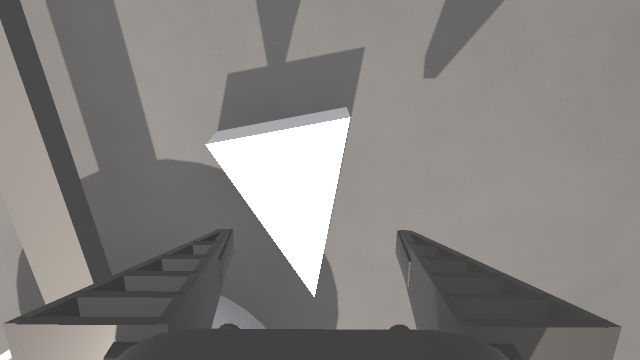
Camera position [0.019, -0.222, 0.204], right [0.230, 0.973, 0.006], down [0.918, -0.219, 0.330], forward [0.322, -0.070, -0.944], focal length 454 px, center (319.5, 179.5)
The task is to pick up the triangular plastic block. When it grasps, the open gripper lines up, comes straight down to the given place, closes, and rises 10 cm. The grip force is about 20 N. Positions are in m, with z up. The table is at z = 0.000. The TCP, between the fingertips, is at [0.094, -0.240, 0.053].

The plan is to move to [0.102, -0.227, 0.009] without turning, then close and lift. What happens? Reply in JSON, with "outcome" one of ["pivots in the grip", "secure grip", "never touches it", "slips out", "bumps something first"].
{"outcome": "bumps something first"}
